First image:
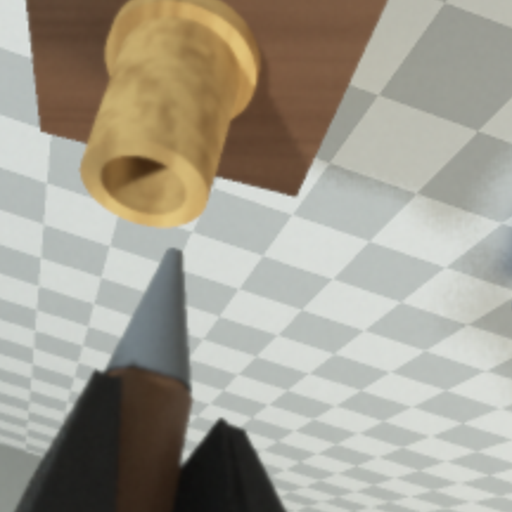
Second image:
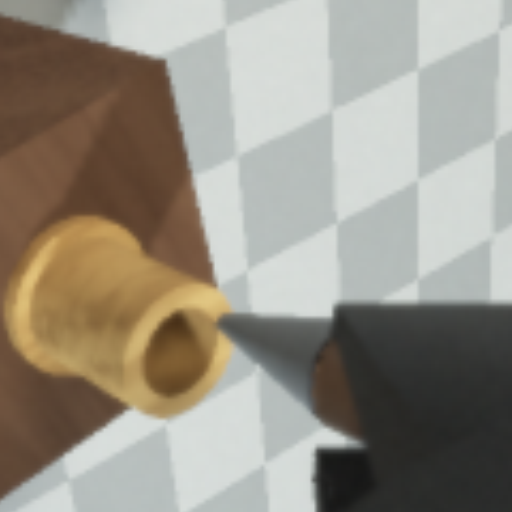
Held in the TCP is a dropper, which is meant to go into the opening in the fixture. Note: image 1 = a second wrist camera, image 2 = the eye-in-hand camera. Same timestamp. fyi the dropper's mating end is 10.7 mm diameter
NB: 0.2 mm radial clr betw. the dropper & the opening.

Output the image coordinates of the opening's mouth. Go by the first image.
(143, 186)
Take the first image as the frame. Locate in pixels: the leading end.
(174, 252)
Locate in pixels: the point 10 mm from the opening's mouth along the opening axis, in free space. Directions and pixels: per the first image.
(122, 254)
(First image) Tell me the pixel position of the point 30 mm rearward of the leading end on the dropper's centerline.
(125, 484)
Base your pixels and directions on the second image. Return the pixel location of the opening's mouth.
(180, 352)
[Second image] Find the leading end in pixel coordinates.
(223, 321)
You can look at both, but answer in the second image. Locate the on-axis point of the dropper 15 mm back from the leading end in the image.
(325, 363)
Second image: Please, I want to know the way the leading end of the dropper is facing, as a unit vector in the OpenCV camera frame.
[-0.55, -0.33, 0.77]
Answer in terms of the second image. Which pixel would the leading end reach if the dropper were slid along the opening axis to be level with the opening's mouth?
(183, 301)
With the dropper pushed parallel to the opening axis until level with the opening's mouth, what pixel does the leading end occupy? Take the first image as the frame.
(187, 208)
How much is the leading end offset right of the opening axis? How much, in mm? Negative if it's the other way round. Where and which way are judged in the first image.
+6.1
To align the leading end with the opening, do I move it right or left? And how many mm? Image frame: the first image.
left, 6.1 mm
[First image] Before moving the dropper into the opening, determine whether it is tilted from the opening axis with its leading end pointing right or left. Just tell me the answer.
left
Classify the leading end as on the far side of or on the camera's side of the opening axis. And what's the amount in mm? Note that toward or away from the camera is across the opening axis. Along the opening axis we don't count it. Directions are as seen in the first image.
far side, 1.5 mm
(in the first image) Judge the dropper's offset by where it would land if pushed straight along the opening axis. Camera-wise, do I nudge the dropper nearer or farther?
nearer
